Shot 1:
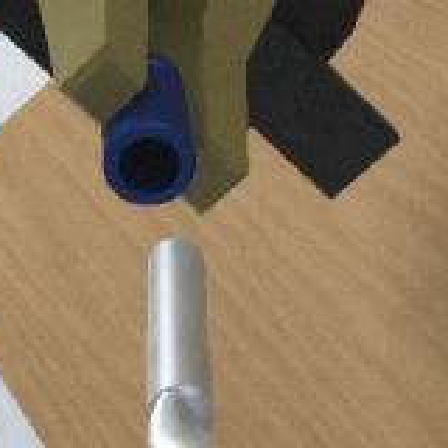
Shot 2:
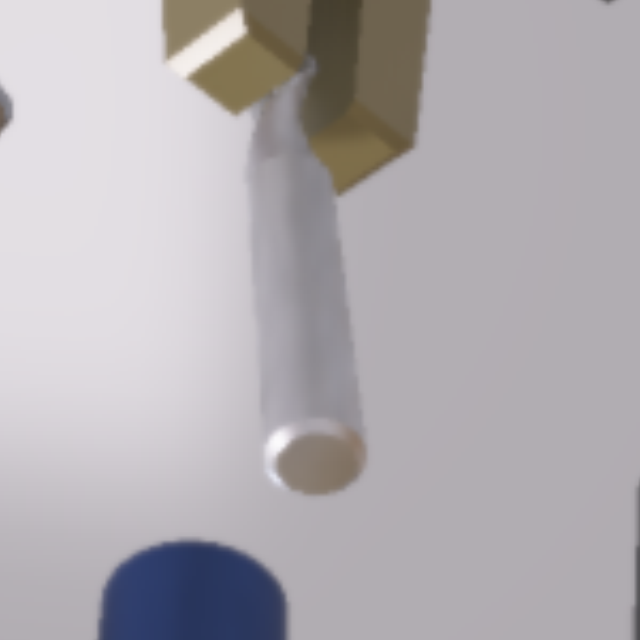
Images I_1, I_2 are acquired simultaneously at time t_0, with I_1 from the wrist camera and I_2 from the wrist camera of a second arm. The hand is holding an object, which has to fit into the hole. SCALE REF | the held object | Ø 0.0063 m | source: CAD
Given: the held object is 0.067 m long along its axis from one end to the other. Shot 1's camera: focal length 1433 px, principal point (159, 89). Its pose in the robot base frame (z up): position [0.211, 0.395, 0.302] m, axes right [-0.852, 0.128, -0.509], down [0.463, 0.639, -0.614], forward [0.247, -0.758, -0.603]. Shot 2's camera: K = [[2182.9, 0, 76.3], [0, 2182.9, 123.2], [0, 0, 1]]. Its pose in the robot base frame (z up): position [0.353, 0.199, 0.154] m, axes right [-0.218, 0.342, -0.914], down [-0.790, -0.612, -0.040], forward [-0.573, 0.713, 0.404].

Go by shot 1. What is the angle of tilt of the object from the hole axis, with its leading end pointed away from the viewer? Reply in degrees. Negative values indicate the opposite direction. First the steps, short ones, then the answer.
Leading end at (176, 260)
30 mm back along its center line: (180, 416)
If it were straight, that would be at (196, 424)
The difference has a component of 9.7 px toward the viewer
At about 8.96 px/mm, that's 9.7 / 8.96 = 1.1 mm
Its tail end leans asin(1.1 / 30) = 2° that way, so its leading end points away from the viewer
=> 2
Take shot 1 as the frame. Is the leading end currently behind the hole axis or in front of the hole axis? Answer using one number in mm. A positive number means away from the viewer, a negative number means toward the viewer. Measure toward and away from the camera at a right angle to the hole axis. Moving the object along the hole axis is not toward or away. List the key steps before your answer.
Shot 1: leading end at (176, 260), hole at (149, 166)
Shot 2: leading end at (316, 464), hole at (194, 605)
Let g be the gap along the axis, d the offset away from shot 1's camera, and s the offset to the right in shot 1
s ≈ 1.9 mm
In shot 1 it looks 10.8 mm out along the axis: 0.45 g + 0.9 d - 0.01 s = 10.8
In shot 2 it looks 8.8 mm out along the axis: 0.7 g + 0.45 d - 0.56 s = 8.8
Solving: g = 9.4 mm, d = 7.3 mm
=> 7.3
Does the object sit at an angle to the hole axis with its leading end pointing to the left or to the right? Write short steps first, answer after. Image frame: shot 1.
Leading end at (176, 260)
30 mm back along its center line: (180, 416)
If it were straight, that would be at (196, 424)
The difference has a component of 14.8 px to the left
At about 10.86 px/mm, that's 14.8 / 10.86 = 1.4 mm
Its tail end leans asin(1.4 / 30) = 3° that way, so its leading end points to the right
=> right
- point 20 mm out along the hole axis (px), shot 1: (158, 252)
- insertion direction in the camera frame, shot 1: [-0.05, -0.40, 0.92]
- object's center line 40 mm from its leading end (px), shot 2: (282, 112)
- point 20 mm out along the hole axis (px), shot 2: (206, 388)
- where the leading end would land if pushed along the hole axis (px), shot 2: (317, 573)
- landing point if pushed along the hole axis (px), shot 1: (171, 220)
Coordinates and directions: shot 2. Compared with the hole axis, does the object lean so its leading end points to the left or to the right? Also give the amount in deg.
right, 3°
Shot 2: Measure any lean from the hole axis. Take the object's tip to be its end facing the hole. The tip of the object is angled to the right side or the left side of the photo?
It is angled to the right side.
